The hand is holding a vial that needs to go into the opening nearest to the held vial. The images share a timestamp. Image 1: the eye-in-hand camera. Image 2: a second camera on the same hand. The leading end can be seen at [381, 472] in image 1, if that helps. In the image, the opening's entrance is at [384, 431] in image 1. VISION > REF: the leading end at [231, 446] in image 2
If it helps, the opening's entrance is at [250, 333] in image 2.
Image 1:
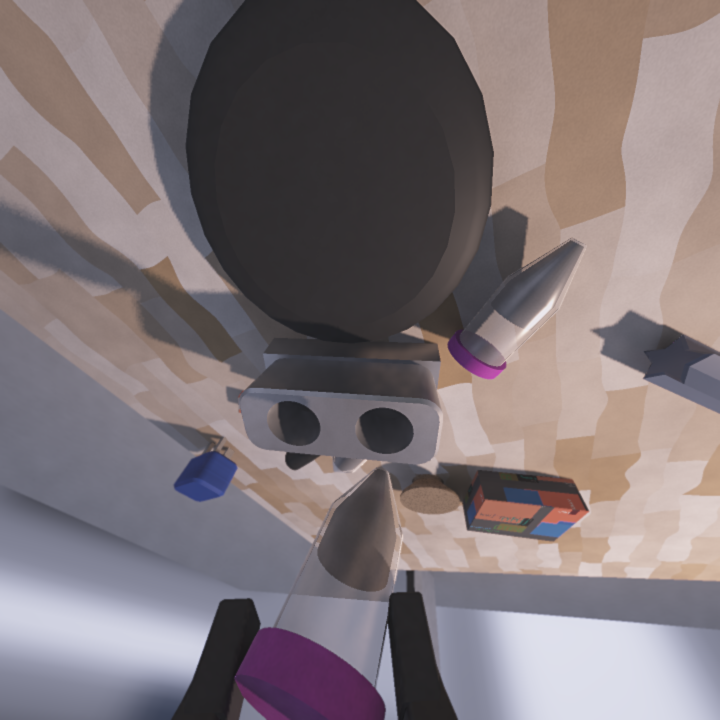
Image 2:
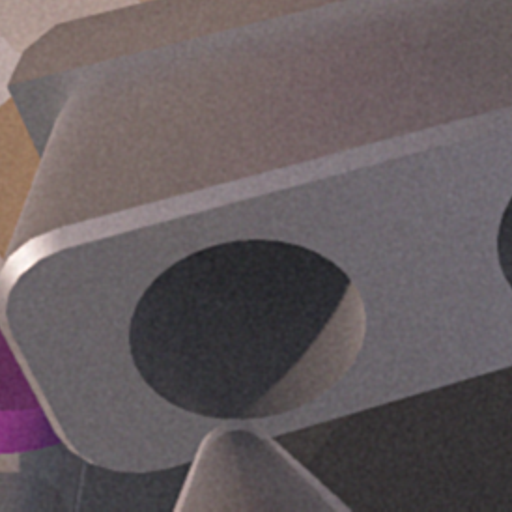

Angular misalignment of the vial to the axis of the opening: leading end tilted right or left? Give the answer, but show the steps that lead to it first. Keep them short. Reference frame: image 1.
Leading end at [381, 472]
50 mm back along its center line: [334, 618]
If it were straight, that would be at [369, 631]
The difference has a component of 36.4 px left
At about 3.92 px/mm, that's 36.4 / 3.92 = 9.3 mm
Its tail end leans asin(9.3 / 50) = 11° that way, so its leading end points right
Final answer: Right
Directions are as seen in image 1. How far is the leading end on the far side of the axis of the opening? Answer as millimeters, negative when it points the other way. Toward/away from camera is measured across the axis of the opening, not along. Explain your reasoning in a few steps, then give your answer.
Image 1: leading end at [381, 472], opening at [384, 431]
Image 2: leading end at [231, 446], opening at [250, 333]
Let g be the gap along the axis, d the offset away from image 1's camera, and s the offset to the right in image 1
s ≈ 0.2 mm
In image 1 it looks 17.0 mm out along the axis: 0.64 g + 0.77 d = 17.0
In image 2 it looks 11.2 mm out along the axis: 0.67 g - 0.72 d + 0.21 s = 11.2
Solving: g = 21.3 mm, d = 4.4 mm
Final answer: 4.4
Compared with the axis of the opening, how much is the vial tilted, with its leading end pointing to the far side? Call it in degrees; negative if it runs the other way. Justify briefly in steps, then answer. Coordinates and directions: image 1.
If it were straight, the vial would be seen about 48° from end-on
It's seen about 48° from end-on
Its tail end leans 48 - 48 = 0°
Final answer: 0
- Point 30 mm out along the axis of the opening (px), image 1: [380, 482]
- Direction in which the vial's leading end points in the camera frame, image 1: [0.32, -0.39, 0.86]
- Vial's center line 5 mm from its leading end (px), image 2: [238, 482]
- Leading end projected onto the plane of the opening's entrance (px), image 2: [239, 307]
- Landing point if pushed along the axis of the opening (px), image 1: [383, 438]
